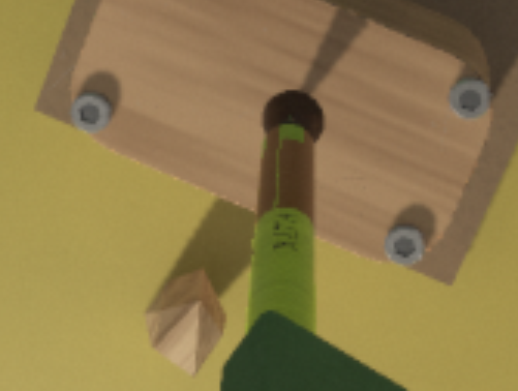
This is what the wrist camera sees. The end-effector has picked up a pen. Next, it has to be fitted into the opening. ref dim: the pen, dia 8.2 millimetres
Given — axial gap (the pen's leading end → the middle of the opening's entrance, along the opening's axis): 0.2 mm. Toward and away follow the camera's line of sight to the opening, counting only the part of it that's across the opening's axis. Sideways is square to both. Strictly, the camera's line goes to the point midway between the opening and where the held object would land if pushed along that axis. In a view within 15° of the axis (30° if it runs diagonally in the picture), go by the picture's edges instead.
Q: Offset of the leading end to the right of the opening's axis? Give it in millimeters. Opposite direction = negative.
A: -1
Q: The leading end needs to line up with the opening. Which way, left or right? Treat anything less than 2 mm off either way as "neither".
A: neither
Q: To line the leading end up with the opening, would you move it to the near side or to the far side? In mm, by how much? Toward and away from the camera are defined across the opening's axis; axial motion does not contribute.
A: 0 mm
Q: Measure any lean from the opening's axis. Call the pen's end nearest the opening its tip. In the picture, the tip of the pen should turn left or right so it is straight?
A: right
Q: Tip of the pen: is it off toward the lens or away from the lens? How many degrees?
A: Toward the lens, 3°
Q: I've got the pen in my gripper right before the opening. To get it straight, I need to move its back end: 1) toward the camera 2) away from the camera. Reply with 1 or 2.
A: 1
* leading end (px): (289, 118)
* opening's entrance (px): (293, 120)
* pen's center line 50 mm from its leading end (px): (283, 259)
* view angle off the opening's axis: 17°
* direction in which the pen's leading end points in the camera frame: [0.00, -0.27, 0.96]
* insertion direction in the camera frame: [0.10, -0.17, 0.98]
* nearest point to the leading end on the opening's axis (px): (292, 120)
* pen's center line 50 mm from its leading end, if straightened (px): (244, 224)
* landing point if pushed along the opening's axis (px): (289, 118)
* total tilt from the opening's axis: 8°
